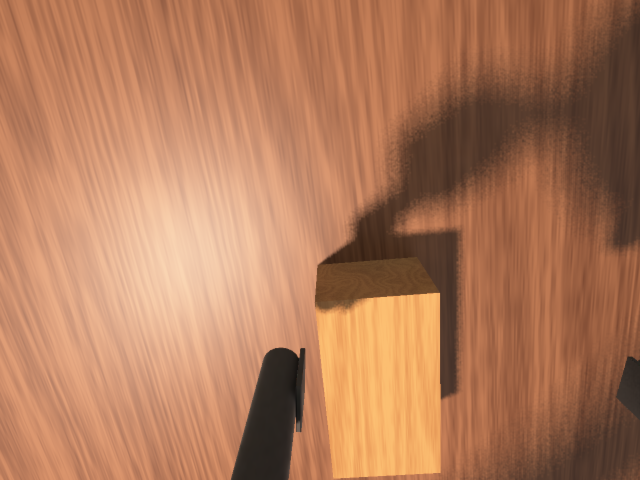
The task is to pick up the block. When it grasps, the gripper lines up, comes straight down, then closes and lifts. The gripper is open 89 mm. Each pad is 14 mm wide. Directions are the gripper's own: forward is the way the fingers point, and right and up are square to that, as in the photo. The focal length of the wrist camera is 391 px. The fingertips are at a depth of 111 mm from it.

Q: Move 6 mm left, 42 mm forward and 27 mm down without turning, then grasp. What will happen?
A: It's held firmly, and lifts cleanly.

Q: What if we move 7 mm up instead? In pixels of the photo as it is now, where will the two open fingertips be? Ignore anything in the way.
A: (305, 347) and (626, 355)
